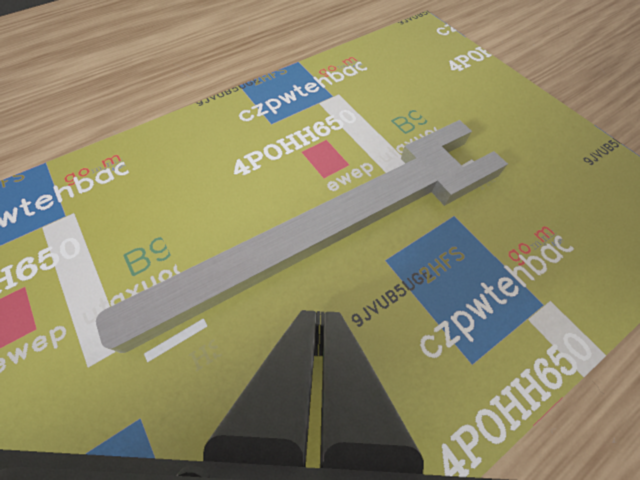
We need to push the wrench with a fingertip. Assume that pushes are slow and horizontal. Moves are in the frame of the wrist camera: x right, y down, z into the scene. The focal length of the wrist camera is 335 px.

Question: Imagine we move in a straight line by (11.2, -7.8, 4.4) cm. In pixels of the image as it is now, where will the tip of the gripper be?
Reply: (524, 161)

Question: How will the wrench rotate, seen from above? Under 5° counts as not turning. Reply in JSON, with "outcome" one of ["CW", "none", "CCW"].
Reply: {"outcome": "none"}

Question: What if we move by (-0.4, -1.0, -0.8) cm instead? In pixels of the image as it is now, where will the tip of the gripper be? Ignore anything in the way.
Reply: (308, 305)

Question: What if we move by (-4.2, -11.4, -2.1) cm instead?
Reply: (200, 17)
